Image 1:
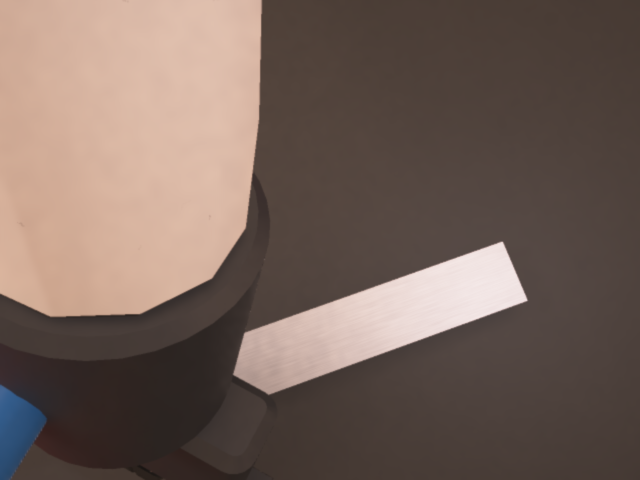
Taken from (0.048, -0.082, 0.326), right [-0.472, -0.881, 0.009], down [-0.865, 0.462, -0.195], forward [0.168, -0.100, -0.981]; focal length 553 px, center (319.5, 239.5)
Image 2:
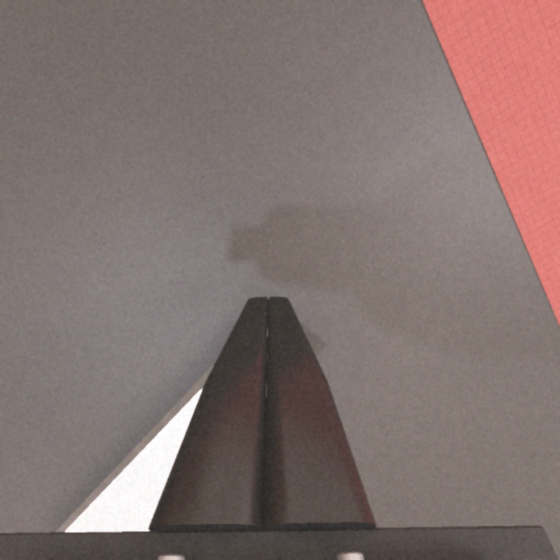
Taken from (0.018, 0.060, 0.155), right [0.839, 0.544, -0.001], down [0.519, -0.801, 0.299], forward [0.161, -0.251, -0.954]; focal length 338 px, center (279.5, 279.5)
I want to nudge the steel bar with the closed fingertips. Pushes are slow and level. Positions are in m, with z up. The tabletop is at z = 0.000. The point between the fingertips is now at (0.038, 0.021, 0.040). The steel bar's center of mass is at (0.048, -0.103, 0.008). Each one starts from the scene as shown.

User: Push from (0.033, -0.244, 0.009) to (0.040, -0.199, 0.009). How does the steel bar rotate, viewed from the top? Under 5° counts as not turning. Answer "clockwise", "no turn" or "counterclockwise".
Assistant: no turn

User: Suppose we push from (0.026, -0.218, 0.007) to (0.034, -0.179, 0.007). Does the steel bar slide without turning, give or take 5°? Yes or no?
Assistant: Yes

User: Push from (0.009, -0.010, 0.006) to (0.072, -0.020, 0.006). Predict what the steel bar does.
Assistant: It slides, and turns clockwise by about 20° (seen from above).

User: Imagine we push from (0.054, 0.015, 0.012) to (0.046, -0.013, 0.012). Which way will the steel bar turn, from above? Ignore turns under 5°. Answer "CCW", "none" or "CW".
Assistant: none

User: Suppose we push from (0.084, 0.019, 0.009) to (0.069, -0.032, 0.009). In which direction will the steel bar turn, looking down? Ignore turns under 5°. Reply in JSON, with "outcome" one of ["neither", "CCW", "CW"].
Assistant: {"outcome": "neither"}

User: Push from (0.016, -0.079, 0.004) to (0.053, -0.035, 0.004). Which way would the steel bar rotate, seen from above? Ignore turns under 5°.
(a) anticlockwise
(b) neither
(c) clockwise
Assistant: c

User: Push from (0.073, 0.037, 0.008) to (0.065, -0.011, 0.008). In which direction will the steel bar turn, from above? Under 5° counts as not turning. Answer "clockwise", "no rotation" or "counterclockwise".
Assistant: no rotation
